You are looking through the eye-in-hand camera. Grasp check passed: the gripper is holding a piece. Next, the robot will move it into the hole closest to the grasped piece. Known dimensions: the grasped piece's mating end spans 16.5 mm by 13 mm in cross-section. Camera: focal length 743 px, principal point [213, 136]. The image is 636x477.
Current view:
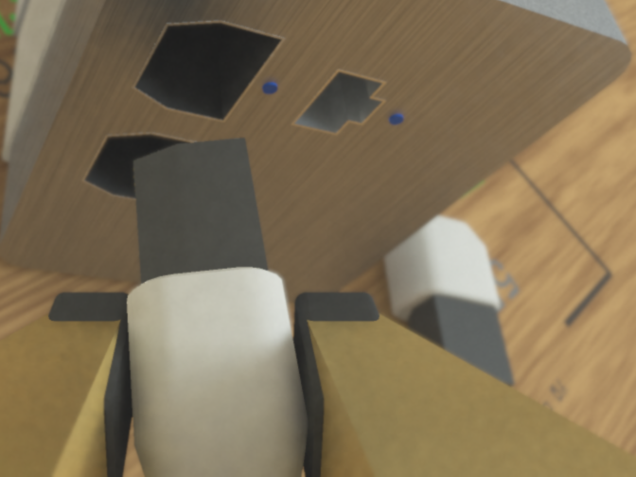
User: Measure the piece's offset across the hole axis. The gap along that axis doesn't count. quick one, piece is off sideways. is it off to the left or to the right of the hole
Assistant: to the left
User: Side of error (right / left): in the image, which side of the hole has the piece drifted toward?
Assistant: Left
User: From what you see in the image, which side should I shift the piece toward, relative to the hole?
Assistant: The right
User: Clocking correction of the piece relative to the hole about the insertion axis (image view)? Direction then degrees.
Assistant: CW 24 deg
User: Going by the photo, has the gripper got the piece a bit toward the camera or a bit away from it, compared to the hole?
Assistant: A bit away from the camera, 6 mm.
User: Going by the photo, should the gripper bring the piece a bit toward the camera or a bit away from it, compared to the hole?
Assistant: A bit toward the camera, 6 mm.
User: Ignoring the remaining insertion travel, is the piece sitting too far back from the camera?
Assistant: Yes.
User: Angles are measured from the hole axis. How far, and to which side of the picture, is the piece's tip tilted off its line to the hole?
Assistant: 3° to the left
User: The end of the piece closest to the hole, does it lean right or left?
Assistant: It leans left.
